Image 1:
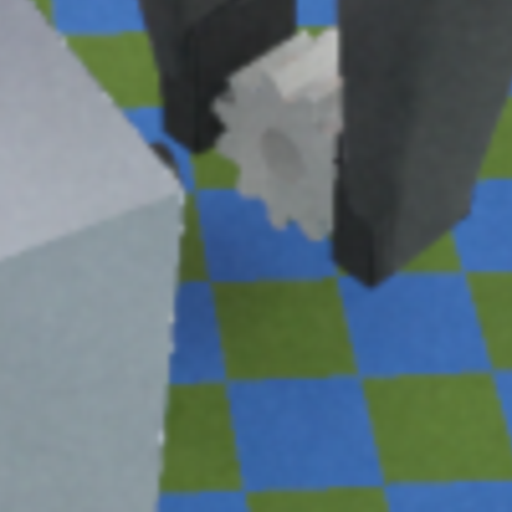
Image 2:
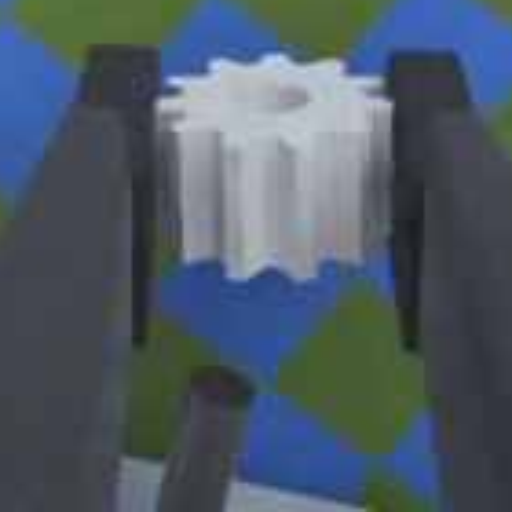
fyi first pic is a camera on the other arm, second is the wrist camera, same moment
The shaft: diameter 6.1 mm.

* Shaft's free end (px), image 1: (167, 166)
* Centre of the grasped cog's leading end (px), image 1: (281, 157)
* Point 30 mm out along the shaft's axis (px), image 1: (396, 81)
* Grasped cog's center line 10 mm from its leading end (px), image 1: (341, 117)
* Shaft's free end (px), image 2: (221, 385)
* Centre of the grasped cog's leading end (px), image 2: (274, 222)
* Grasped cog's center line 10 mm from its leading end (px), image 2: (272, 114)
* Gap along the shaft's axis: 14.1 mm
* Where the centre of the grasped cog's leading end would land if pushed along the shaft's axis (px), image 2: (237, 365)
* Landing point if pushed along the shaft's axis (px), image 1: (172, 198)

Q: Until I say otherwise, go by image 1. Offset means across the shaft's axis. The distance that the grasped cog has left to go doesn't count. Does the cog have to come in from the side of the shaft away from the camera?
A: Yes

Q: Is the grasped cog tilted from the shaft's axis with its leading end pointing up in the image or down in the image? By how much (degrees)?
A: 10 degrees down

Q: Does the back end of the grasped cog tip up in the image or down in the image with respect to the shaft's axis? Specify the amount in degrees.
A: 10 degrees up

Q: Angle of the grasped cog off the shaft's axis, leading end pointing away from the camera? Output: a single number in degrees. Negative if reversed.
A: -11

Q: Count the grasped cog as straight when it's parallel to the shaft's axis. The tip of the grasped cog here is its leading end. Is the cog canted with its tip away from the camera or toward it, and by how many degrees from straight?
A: Tip toward the camera, 11°
